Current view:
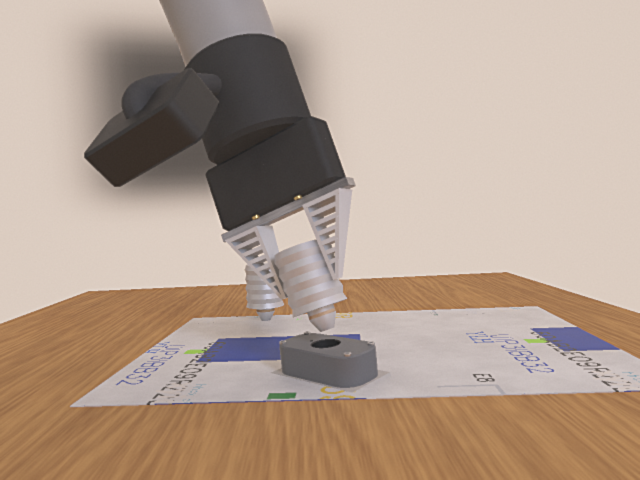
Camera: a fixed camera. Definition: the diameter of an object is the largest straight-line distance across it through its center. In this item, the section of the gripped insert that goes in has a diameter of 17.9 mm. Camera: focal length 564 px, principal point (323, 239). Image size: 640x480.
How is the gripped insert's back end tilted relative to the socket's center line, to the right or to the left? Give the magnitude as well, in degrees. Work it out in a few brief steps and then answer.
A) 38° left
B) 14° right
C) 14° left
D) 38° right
Tip at (327, 329)
50 mm back along its center line: (302, 256)
If it were straight, that would be at (320, 252)
The difference has a component of 18.2 px to the left
At about 1.56 px/mm, that's 18.2 / 1.56 = 11.7 mm
Its back end leans asin(11.7 / 50) = 14° that way, so its tip points to the right
=> C

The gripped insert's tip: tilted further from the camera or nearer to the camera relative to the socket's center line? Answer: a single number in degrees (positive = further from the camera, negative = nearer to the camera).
-14

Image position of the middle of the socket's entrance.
(325, 343)

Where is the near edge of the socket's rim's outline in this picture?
(326, 347)

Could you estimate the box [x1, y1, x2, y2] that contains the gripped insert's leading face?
[320, 327, 334, 332]

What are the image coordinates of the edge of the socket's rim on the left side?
(311, 344)

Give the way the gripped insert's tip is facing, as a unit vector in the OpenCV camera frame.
[0.32, 0.94, -0.13]

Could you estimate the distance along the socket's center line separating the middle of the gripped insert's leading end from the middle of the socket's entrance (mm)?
10.1 mm

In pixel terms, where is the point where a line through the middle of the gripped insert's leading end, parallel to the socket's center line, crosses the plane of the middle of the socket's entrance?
(328, 345)
